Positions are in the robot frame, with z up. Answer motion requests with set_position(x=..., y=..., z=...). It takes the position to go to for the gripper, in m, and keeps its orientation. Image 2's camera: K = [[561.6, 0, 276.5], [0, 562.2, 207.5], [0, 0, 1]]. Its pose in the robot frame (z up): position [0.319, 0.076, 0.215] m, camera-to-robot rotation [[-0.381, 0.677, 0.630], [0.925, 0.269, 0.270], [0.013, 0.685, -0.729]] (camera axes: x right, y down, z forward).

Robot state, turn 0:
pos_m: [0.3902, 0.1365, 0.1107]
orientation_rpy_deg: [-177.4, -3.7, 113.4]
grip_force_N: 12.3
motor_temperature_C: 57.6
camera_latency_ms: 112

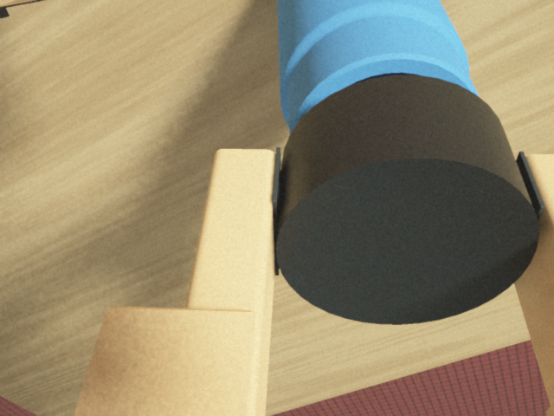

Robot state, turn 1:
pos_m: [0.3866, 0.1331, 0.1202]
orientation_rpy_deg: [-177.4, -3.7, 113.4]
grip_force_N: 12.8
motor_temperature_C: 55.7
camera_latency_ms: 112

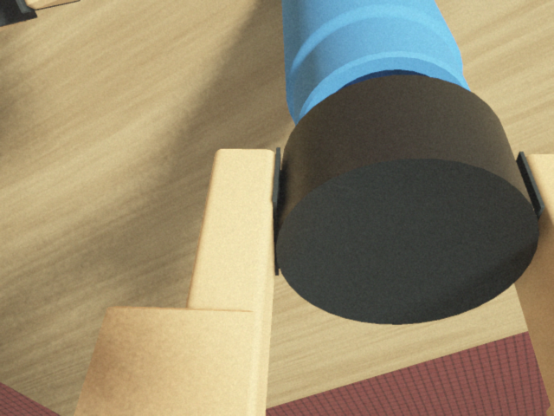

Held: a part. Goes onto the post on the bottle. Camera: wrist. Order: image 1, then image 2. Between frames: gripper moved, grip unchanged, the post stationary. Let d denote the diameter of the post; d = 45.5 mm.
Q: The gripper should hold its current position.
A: set_position(x=0.3866, y=0.1331, z=0.1202)
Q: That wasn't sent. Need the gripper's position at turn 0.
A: [0.3902, 0.1365, 0.1107]
